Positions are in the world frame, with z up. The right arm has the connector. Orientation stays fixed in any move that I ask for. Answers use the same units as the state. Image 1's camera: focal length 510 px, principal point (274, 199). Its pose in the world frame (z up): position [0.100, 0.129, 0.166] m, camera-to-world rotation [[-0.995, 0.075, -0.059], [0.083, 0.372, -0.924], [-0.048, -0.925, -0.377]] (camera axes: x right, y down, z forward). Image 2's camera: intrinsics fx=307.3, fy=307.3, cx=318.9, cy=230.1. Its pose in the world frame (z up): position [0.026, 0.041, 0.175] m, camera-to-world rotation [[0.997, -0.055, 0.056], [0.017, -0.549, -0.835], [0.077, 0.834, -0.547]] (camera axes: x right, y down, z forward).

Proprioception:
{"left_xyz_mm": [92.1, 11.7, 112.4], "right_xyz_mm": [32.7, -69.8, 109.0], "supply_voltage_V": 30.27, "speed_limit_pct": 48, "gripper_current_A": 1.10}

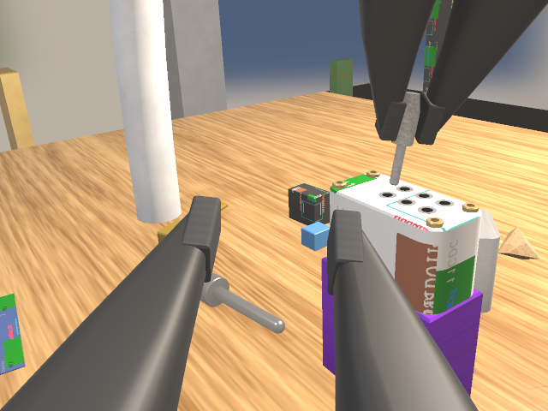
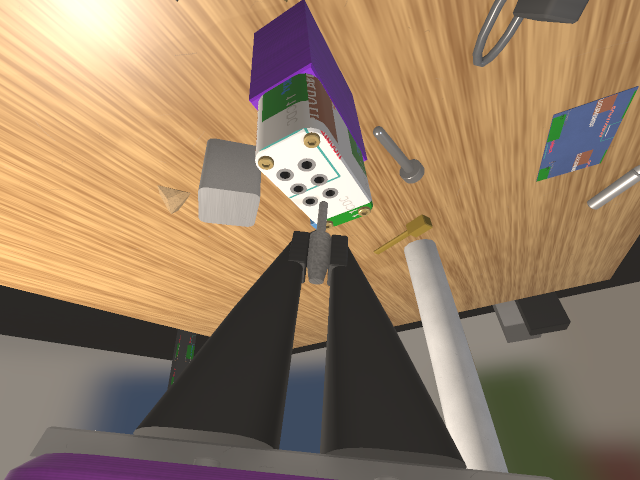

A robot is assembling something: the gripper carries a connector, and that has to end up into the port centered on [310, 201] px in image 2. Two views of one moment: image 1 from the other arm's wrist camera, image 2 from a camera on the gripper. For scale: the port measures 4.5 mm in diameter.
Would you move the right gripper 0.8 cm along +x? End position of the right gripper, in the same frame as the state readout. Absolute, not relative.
[40.7, -69.8, 109.0]
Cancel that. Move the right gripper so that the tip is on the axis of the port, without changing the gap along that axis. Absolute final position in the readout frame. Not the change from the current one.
[26.8, -72.7, 109.0]
